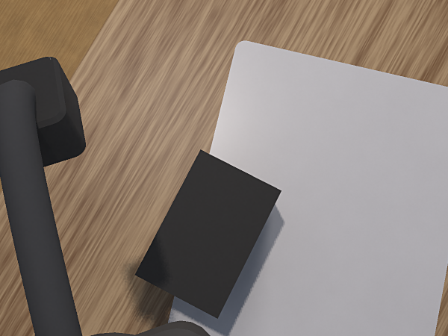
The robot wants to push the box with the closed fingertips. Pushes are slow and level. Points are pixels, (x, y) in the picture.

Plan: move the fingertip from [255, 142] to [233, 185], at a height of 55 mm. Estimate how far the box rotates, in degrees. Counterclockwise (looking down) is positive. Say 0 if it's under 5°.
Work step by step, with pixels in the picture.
In the picture, it goes mostly down.
The center of mass is at [209, 233].
The push's line passes through the center of mass.
Pushing down, through the center of mass, slides it with almost no turn.
Answer: 0
